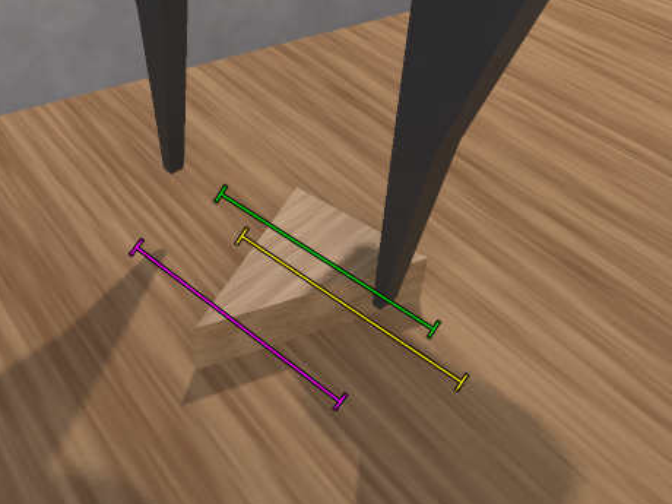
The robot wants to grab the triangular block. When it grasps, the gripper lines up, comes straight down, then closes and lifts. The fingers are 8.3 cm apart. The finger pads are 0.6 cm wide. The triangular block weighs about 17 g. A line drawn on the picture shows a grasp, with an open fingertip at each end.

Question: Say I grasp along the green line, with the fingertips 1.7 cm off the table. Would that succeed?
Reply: No
